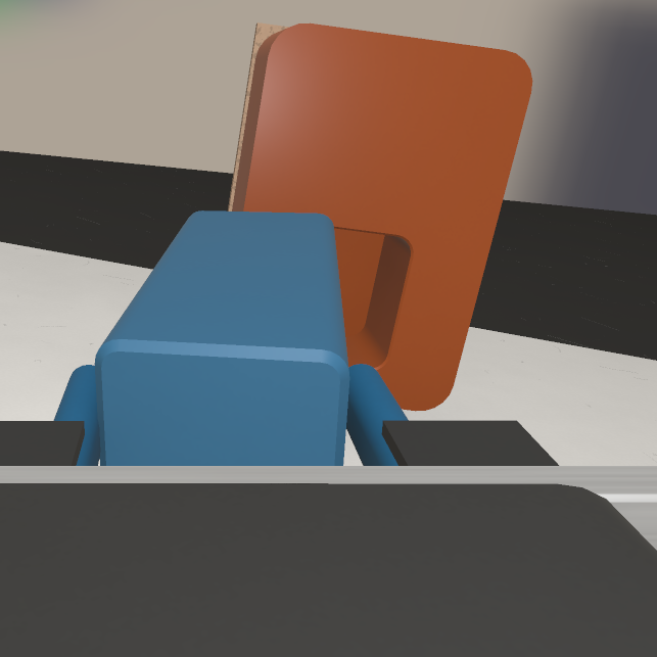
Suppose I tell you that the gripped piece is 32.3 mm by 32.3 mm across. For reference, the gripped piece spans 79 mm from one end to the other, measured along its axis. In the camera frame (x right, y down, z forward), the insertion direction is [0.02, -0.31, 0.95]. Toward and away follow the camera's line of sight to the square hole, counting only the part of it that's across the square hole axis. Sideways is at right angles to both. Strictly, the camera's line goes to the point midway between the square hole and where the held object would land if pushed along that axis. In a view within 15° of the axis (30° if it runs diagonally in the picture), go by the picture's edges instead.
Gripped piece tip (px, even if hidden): (257, 281)
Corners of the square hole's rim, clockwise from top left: (273, 220), (415, 239), (384, 371), (250, 354)
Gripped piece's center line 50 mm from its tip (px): (237, 370)
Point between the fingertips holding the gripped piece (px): (223, 392)
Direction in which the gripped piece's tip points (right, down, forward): [0.17, -0.35, 0.92]
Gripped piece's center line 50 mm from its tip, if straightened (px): (285, 360)
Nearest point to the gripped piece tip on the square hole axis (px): (340, 313)
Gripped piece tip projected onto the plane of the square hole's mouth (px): (253, 268)
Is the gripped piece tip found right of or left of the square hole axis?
Left
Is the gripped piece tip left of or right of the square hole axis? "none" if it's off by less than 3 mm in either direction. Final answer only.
Left
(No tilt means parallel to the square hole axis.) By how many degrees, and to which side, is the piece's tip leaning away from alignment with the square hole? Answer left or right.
9 degrees, right
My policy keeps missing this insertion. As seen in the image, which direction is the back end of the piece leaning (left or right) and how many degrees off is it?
Left, 9 degrees
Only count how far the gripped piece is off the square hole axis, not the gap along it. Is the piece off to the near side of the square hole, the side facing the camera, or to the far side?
near
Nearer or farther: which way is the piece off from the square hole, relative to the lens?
Nearer
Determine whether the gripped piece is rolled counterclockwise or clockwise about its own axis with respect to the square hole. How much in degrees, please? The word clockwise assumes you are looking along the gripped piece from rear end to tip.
Counterclockwise, 8°
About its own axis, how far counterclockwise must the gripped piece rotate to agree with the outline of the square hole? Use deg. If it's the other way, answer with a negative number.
-8
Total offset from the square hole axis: 20.5 mm
